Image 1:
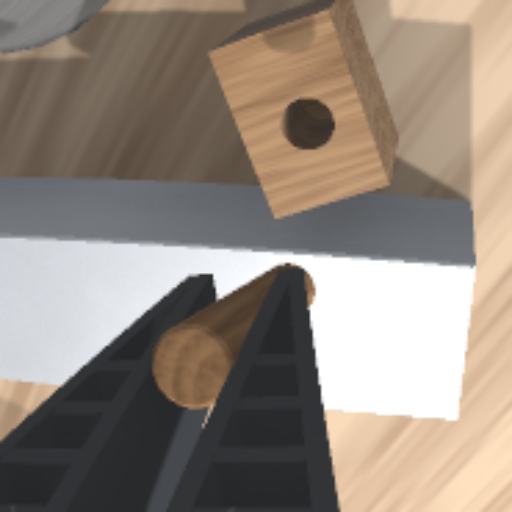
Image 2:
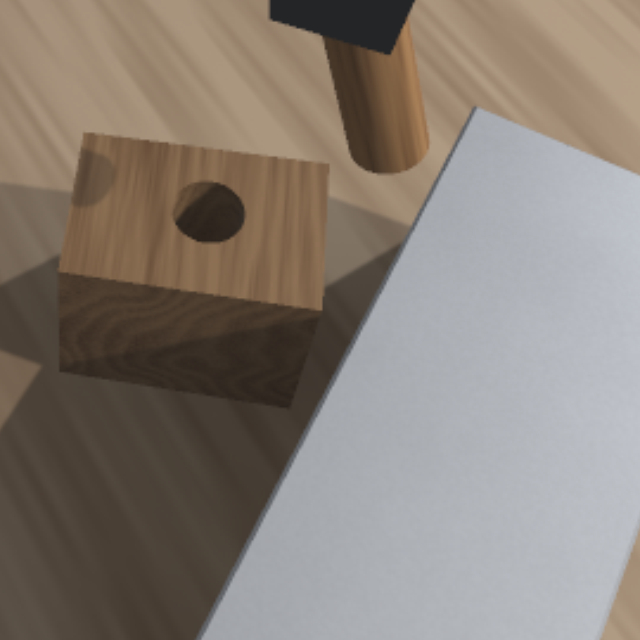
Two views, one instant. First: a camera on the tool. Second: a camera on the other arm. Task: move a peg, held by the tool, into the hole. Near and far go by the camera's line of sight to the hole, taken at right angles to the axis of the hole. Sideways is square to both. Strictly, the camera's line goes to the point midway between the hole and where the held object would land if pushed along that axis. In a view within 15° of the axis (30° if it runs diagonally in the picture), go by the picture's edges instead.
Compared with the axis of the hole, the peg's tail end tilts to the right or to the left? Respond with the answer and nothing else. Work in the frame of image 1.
left

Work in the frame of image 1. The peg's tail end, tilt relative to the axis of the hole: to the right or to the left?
left

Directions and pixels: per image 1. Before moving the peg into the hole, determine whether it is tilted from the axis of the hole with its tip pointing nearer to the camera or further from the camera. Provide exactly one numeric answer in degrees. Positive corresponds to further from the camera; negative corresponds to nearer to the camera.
+17

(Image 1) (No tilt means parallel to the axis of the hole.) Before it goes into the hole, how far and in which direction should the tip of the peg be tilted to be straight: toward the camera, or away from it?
17° toward the camera

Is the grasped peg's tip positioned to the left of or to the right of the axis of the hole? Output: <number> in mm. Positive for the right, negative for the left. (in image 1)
+9.7

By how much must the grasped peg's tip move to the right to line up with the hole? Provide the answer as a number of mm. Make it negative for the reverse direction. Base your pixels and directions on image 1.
-9.7

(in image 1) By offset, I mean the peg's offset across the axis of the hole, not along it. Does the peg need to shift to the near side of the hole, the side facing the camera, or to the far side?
near
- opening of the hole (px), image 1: (307, 124)
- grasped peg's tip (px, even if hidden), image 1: (288, 290)
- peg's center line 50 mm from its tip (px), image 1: (210, 351)
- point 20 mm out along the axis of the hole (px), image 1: (290, 154)
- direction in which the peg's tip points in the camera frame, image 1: [0.02, -0.23, 0.97]
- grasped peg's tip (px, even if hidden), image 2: (389, 147)
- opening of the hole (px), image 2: (208, 211)
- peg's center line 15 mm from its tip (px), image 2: (372, 65)
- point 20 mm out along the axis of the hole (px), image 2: (220, 136)
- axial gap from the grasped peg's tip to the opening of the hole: 31.1 mm
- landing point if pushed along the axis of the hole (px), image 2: (347, 267)
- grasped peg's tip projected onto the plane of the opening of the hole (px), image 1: (313, 223)

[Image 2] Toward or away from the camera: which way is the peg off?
Toward the camera
